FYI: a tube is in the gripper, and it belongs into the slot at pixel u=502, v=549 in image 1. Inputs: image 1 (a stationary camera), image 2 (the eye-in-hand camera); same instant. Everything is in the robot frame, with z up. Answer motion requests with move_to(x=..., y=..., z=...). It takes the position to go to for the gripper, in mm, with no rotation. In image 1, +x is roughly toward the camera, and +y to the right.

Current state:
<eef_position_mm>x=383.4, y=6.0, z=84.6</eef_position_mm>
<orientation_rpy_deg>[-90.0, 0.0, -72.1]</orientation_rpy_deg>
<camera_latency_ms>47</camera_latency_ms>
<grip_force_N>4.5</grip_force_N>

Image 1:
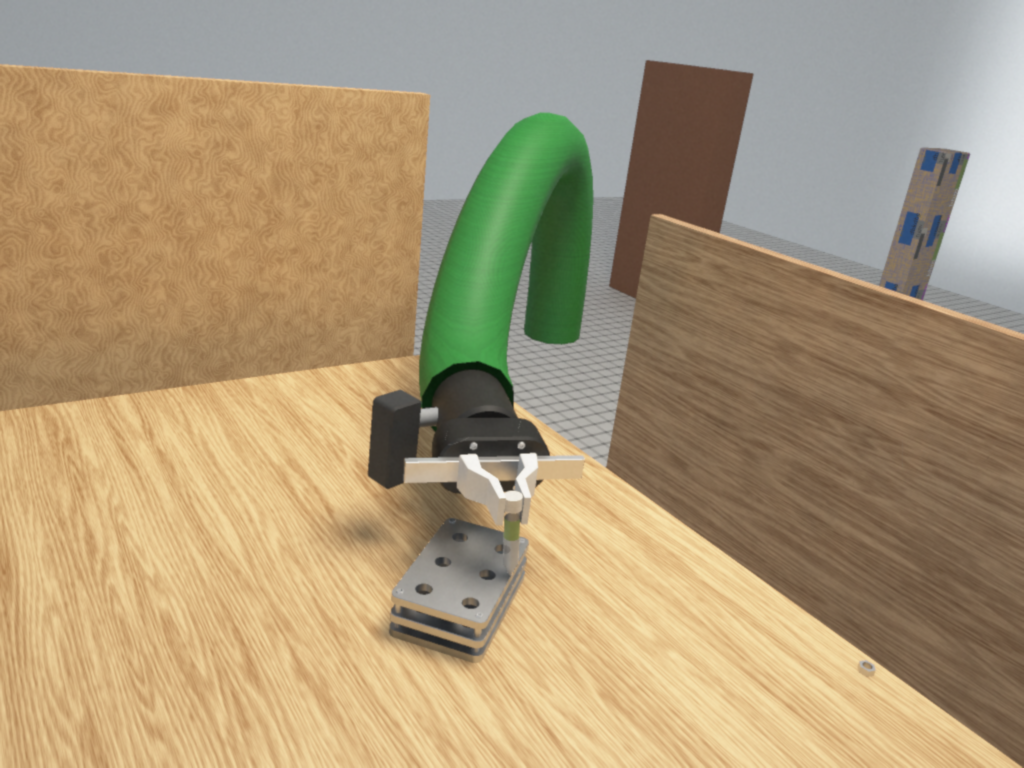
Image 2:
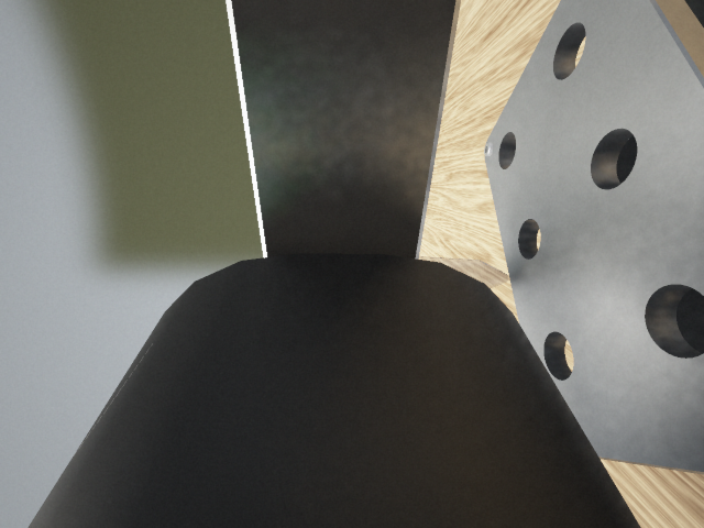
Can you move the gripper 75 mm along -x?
move_to(x=308.4, y=6.0, z=84.6)
